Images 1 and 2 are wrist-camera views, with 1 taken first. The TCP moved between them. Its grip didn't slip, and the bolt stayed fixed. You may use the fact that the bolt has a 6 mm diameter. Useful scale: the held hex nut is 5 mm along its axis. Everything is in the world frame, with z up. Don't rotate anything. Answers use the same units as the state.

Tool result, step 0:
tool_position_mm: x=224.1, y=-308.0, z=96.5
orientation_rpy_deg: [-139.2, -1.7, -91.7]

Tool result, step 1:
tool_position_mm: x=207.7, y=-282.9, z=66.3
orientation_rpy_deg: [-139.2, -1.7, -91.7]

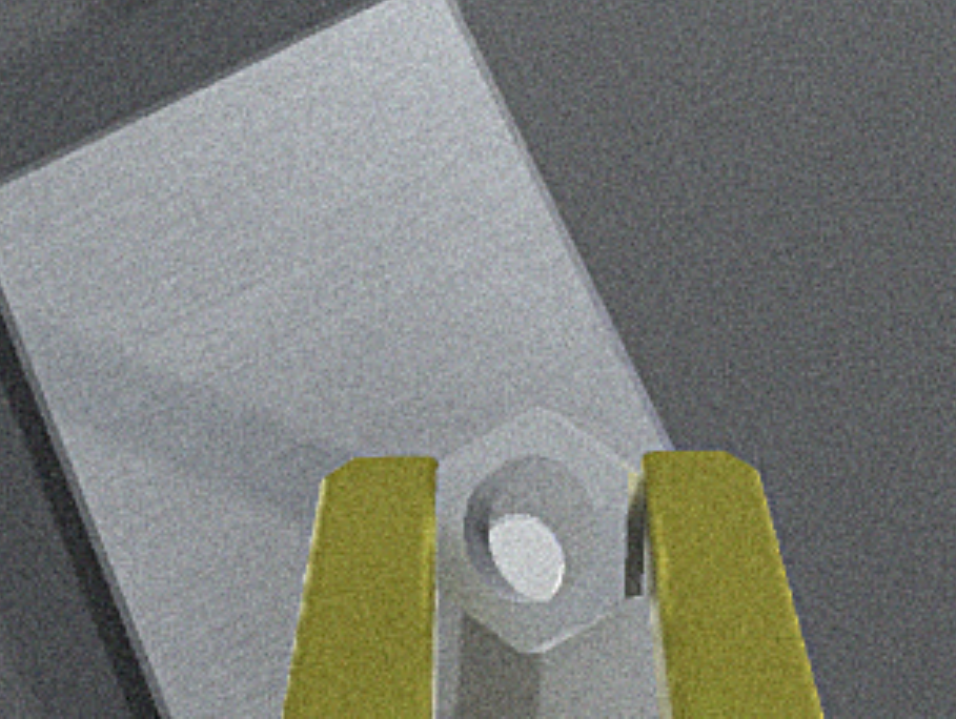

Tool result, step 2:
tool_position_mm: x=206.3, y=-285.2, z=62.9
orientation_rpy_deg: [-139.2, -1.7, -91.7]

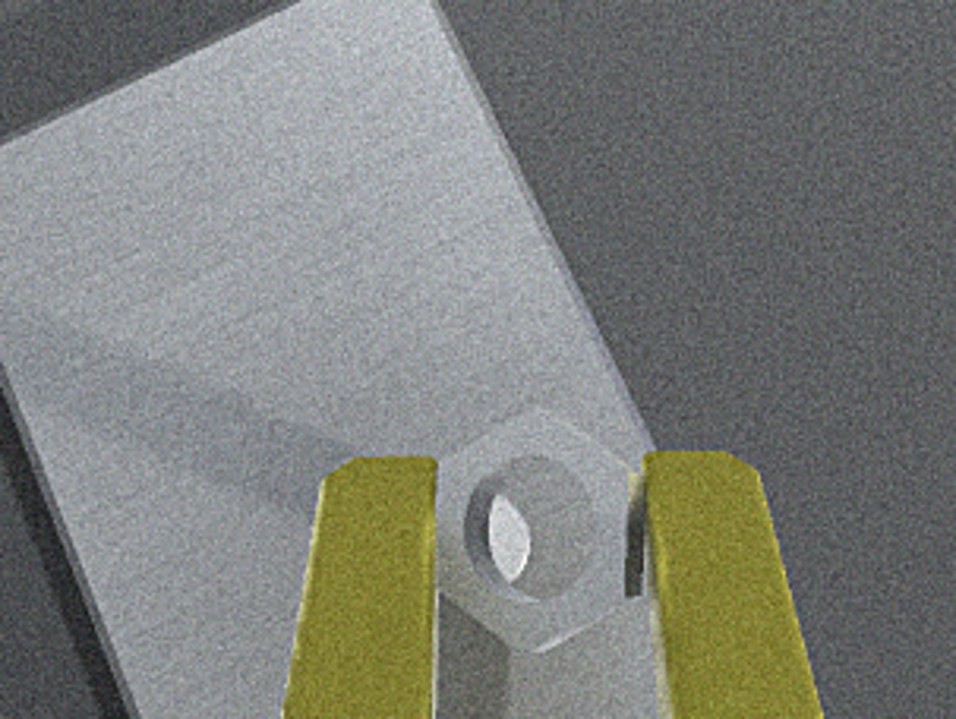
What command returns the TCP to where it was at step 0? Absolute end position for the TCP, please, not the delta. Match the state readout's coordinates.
x=224.1, y=-308.0, z=96.5

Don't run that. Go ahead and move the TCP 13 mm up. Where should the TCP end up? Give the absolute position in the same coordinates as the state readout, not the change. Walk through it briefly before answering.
Now at x=206.3, y=-285.2, z=62.9
Move by x=0.0, y=0.0, z=13.0
x: 206.3 + 0.0 = 206.3
y: -285.2 + 0.0 = -285.2
z: 62.9 + 13.0 = 75.9
=> x=206.3, y=-285.2, z=75.9
